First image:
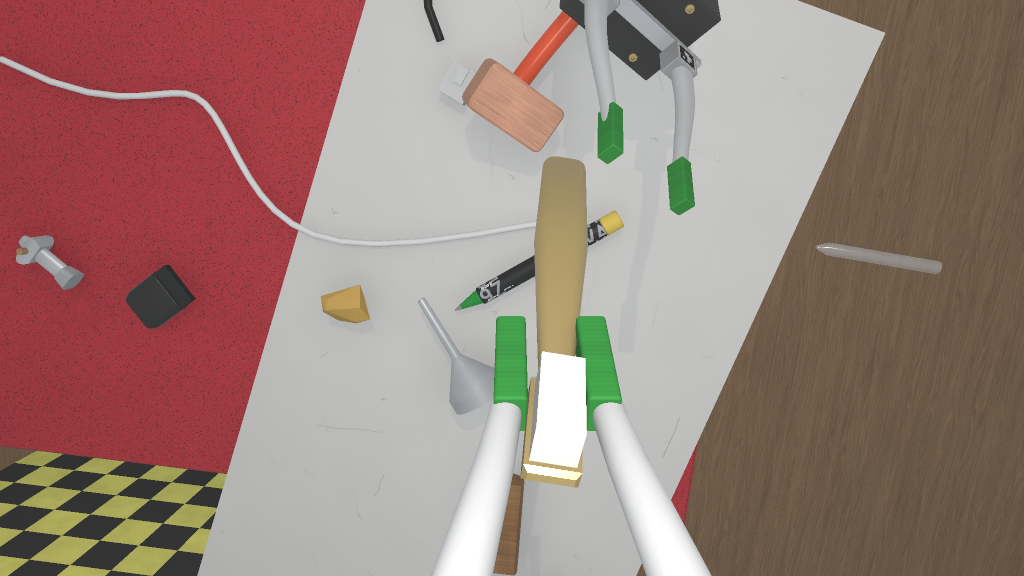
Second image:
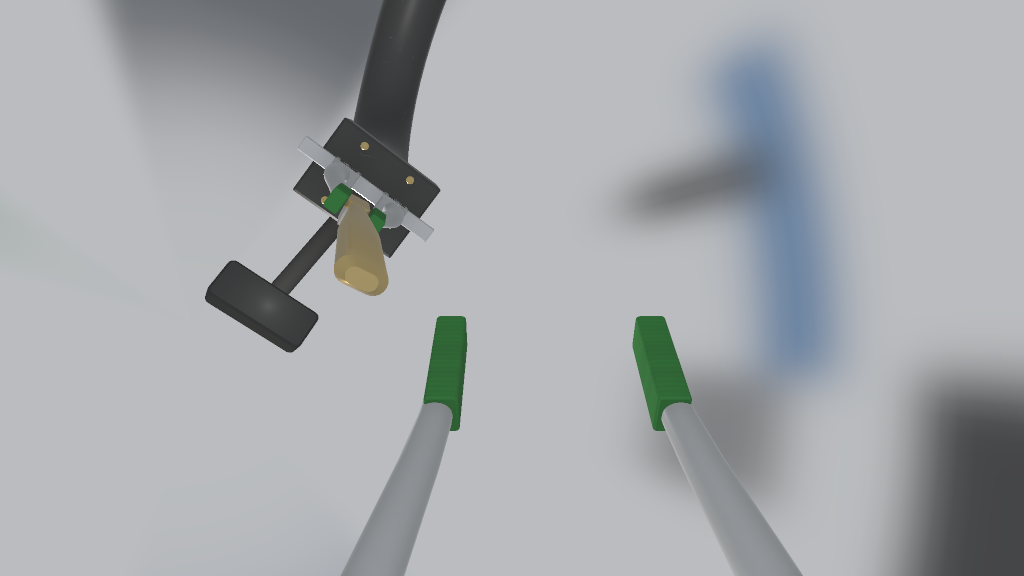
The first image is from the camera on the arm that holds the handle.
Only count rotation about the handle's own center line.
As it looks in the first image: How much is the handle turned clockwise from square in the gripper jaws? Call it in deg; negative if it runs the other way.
8

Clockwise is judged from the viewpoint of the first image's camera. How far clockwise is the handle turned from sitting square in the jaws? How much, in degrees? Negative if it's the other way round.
8

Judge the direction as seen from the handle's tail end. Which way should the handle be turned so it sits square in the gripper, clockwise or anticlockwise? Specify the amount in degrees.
anticlockwise, 8°

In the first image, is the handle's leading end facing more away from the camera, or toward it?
away

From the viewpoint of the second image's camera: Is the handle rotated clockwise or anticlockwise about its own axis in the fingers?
anticlockwise
